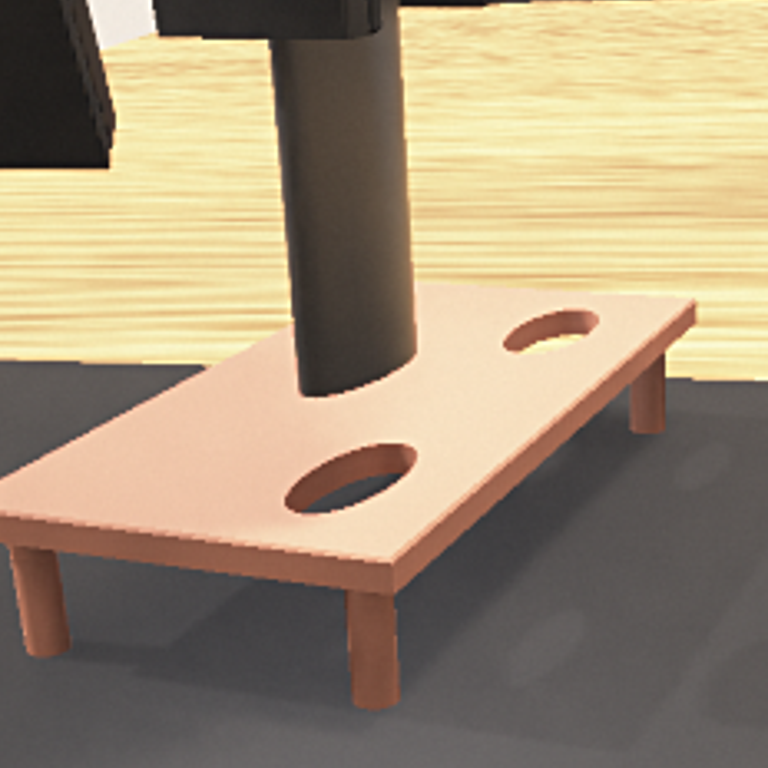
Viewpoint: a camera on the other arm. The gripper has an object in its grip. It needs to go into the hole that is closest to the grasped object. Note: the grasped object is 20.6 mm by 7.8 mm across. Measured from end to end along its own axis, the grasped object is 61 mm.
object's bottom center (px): (360, 369)
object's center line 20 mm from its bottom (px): (346, 166)
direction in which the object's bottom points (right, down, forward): [0.04, 0.89, 0.45]
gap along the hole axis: 13.1 mm
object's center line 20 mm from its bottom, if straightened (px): (346, 166)
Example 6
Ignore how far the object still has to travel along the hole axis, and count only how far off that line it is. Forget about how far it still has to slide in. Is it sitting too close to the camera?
Yes
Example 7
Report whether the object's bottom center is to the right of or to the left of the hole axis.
right
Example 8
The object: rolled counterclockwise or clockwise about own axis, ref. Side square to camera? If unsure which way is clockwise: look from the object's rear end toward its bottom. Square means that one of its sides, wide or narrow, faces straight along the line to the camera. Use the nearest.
clockwise
